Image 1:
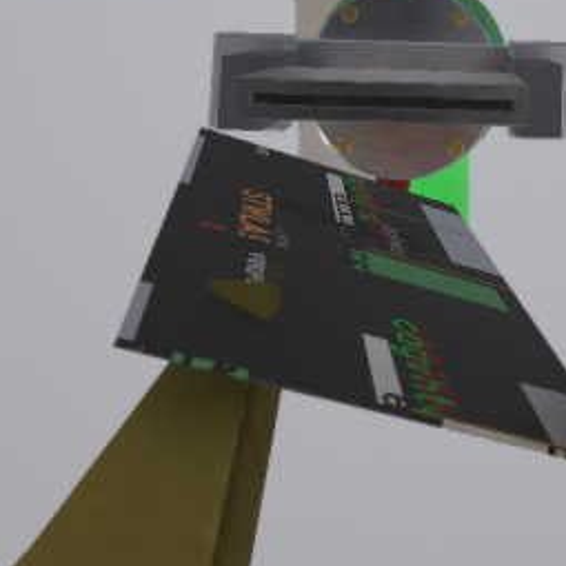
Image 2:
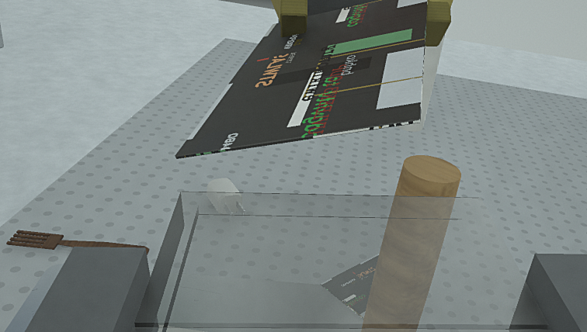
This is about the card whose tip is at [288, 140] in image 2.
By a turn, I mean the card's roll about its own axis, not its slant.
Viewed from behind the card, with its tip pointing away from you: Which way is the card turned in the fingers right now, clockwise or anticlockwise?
clockwise

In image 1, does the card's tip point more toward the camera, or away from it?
away

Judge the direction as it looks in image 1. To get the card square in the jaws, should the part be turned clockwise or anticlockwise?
anticlockwise
